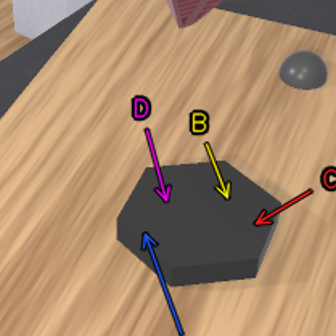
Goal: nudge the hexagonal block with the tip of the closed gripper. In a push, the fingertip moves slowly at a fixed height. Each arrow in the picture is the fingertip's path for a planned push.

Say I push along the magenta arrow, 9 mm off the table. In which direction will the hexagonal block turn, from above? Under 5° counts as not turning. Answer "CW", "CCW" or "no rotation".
CCW
